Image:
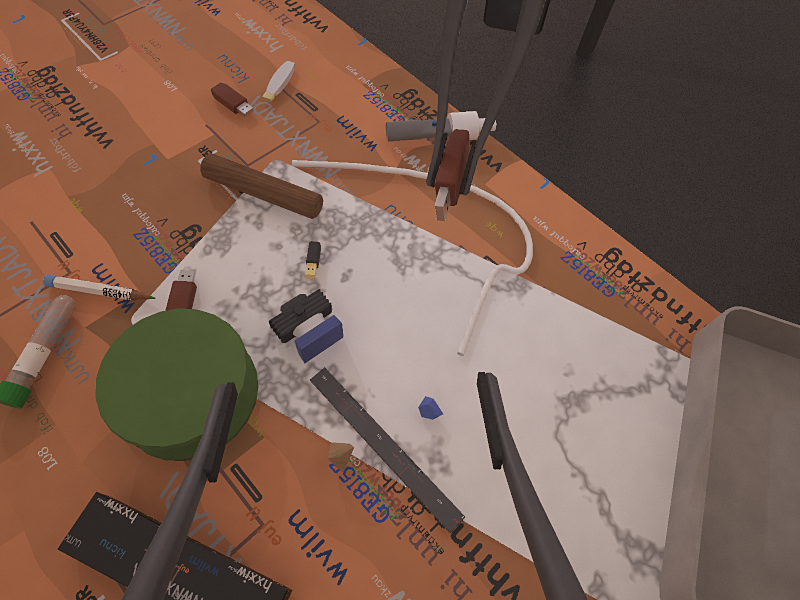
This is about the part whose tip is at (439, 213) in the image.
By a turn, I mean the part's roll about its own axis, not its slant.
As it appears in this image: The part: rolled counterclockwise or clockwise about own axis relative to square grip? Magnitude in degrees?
Counterclockwise, 13 degrees
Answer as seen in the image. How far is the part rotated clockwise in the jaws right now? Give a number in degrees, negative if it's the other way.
-13
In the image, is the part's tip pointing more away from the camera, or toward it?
Toward
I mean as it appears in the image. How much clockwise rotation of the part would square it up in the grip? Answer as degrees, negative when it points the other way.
+13
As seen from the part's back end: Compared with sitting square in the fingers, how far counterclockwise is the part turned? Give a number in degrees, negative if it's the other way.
-13
